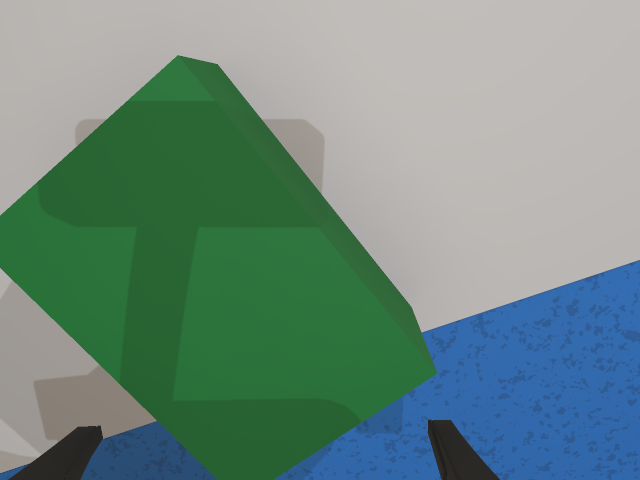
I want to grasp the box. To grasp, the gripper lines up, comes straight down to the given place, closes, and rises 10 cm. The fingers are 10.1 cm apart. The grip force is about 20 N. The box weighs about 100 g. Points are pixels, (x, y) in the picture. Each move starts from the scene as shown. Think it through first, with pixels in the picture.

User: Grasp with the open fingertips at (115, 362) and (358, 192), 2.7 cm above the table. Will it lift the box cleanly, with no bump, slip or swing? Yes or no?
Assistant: Way in: clear.
The fingers overlap it by 2.0 cm from their tips.
Width at the pads: 7.7 cm
Once gripped, the pads press on it head-on.
Weight: about 100 g
Center of mass: (228, 279), 0.1 cm horizontally from the middle of where it's gripped
The pads can hold that.
Answer: Yes

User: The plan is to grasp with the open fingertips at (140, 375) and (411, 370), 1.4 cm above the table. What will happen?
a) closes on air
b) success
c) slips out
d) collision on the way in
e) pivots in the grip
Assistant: Way in: clear.
The fingers overlap it by 3.2 cm from their tips.
They meet a corner or a slope.
That's too steep for friction to hold.
Answer: c

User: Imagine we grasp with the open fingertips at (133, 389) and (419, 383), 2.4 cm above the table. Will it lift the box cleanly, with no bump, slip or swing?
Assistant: Way in: clear.
The fingers overlap it by 2.2 cm from their tips.
They meet a corner or a slope.
That's too steep for friction to hold.
Answer: No.

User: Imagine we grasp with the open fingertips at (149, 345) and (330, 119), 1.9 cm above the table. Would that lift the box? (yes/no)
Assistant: Way in: clear.
The fingers overlap it by 2.8 cm from their tips.
Width at the pads: 7.9 cm
Once gripped, the pads press on it about 10° from head-on.
Weight: about 100 g
Center of mass: (228, 279), 0.7 cm horizontally from the middle of where it's gripped
The pads can hold that.
Answer: yes

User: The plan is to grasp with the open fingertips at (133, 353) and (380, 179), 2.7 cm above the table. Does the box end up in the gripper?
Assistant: Way in: clear.
The fingers overlap it by 1.9 cm from their tips.
Width at the pads: 7.7 cm
Once gripped, the pads press on it head-on.
Weight: about 100 g
Center of mass: (228, 279), 0.2 cm horizontally from the middle of where it's gripped
The pads can hold that.
Answer: Yes

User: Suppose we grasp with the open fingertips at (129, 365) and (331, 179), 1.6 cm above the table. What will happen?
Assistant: Way in: clear.
The fingers overlap it by 3.1 cm from their tips.
Width at the pads: 7.7 cm
Once gripped, the pads press on it about 5° from head-on.
Weight: about 100 g
Center of mass: (228, 279), 0.5 cm horizontally from the middle of where it's gripped
The pads can hold that.
Answer: It's held firmly, and lifts cleanly.

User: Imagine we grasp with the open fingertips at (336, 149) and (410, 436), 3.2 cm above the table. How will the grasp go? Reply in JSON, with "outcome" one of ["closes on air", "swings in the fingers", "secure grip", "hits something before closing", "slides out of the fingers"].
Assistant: Way in: clear.
The fingers overlap it by 1.4 cm from their tips.
They meet a corner or a slope.
That's too steep for friction to hold.
Answer: {"outcome": "slides out of the fingers"}

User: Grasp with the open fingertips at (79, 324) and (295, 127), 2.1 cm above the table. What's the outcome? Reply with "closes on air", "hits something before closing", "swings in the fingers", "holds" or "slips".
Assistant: Way in: clear.
The fingers overlap it by 2.6 cm from their tips.
Width at the pads: 7.7 cm
Once gripped, the pads press on it head-on.
Weight: about 100 g
Center of mass: (228, 279), 2.2 cm horizontally from the middle of where it's gripped
The pads can hold that.
Answer: holds
